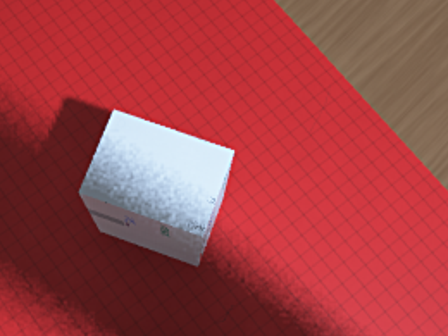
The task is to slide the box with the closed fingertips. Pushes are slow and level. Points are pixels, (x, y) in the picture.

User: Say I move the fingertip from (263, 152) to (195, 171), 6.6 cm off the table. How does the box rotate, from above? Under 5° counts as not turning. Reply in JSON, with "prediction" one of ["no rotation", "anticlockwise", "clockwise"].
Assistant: {"prediction": "no rotation"}
